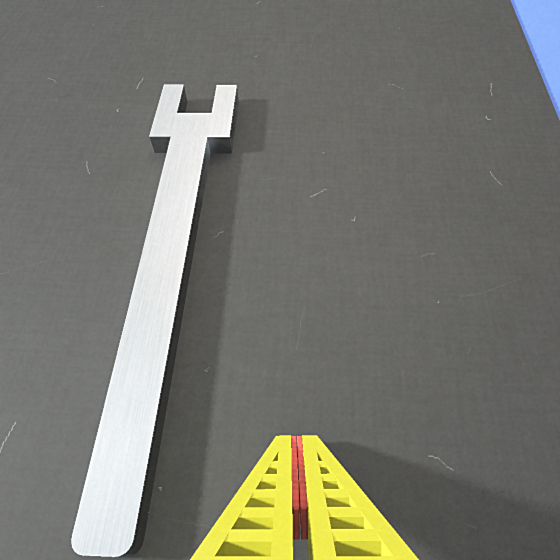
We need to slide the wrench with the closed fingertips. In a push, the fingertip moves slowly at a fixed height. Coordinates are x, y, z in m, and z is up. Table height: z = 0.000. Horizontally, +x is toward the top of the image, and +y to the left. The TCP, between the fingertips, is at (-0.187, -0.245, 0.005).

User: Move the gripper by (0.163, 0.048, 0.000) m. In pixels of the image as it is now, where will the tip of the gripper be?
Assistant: (192, 102)

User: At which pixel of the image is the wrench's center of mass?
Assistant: (172, 235)

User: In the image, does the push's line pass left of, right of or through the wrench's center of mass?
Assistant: Right of it

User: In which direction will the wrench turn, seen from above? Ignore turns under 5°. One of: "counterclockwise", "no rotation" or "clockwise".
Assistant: counterclockwise
